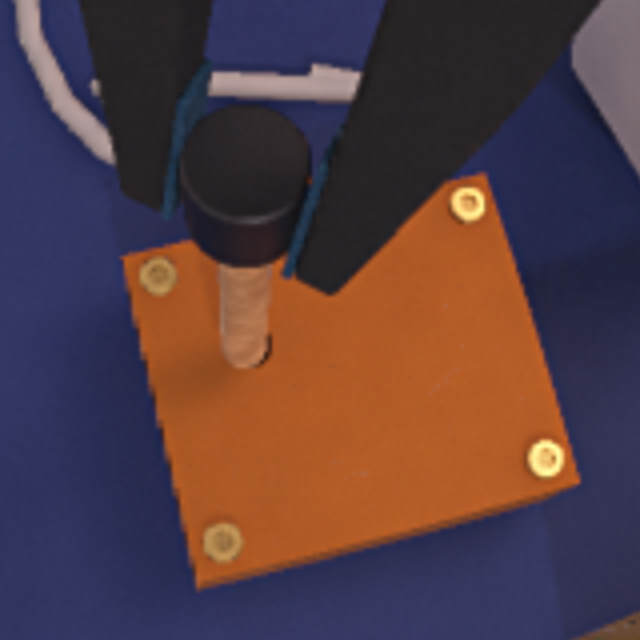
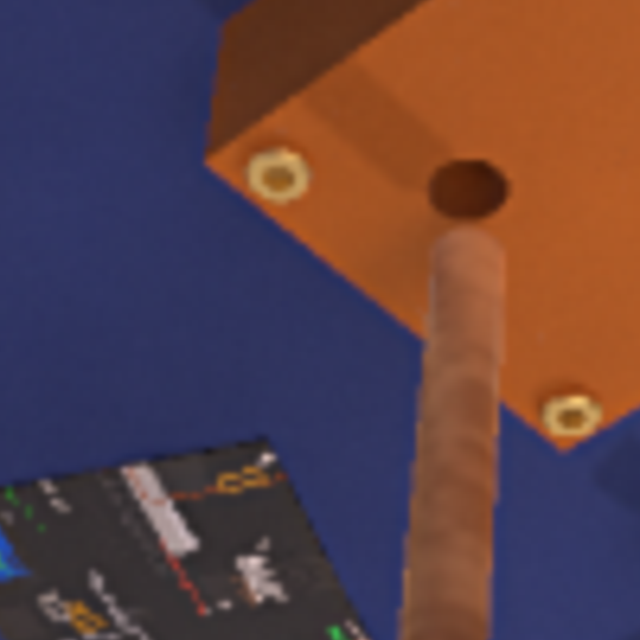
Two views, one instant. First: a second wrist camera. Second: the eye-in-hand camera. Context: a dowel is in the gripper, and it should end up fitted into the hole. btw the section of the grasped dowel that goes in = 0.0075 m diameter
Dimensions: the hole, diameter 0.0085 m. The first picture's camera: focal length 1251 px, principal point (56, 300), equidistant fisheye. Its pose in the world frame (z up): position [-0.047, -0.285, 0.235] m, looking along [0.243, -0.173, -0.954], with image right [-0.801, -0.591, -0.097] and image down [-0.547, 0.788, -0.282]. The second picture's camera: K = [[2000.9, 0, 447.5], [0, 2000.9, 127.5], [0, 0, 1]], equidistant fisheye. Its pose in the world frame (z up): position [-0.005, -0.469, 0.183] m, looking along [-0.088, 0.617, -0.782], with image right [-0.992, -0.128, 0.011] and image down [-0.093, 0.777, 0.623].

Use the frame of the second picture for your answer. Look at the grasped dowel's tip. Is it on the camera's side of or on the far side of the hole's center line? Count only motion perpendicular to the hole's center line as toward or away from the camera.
Far side

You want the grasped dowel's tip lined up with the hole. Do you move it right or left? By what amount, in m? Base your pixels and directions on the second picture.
Right, 0.0001 m

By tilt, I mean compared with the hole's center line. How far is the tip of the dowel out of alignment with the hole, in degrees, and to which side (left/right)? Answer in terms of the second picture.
3 degrees, right

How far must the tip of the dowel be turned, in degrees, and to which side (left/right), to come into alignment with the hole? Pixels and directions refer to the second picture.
3 degrees, left

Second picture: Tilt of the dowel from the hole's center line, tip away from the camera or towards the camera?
Away

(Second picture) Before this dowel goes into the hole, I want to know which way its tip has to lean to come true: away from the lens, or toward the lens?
Toward the lens
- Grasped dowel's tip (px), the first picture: (243, 346)
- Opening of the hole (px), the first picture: (248, 344)
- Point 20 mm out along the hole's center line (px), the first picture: (254, 312)
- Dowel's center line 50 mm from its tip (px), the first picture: (245, 231)
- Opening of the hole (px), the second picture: (467, 190)
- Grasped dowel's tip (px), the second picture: (468, 255)
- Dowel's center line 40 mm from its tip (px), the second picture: (449, 553)
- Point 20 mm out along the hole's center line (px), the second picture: (471, 324)
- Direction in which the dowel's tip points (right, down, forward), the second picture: [0.05, -0.60, 0.80]
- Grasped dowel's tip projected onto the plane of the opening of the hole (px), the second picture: (467, 209)
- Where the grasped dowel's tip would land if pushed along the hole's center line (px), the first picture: (241, 357)
